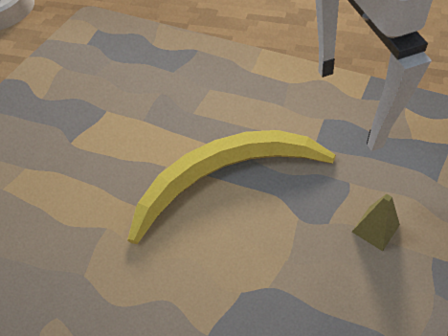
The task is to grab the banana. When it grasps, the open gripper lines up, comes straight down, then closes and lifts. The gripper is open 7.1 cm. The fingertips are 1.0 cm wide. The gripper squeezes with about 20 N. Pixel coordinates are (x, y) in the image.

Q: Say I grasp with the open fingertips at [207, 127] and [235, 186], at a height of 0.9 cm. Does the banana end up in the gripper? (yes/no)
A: yes
